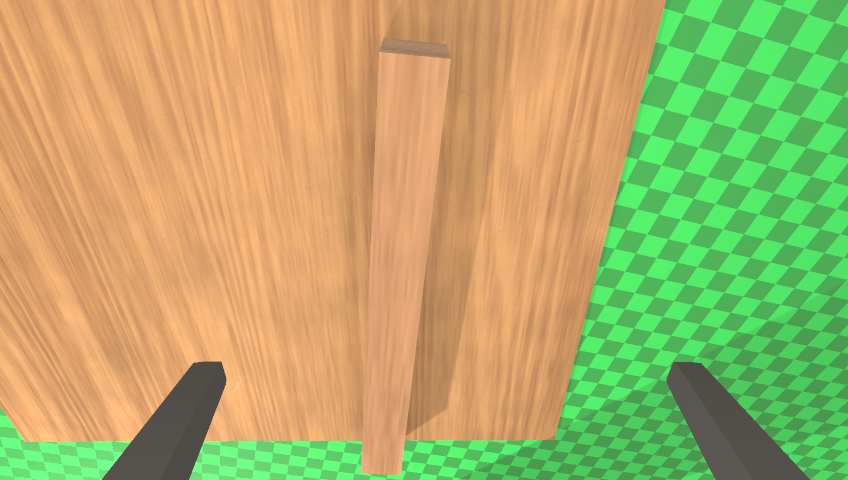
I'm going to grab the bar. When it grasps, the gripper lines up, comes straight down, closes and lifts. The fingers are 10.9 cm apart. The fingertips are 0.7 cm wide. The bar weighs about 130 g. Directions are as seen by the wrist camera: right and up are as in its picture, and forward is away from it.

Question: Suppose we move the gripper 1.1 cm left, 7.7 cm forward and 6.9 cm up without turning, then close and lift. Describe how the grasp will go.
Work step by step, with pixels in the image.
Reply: Open fingertips: (276, 148) and (546, 150)
Their height above the table: 3.6 cm
Way in: clear.
Between the pads: nothing. They close 0.8 cm short of it.
Answer: The fingers miss it, and close on air.
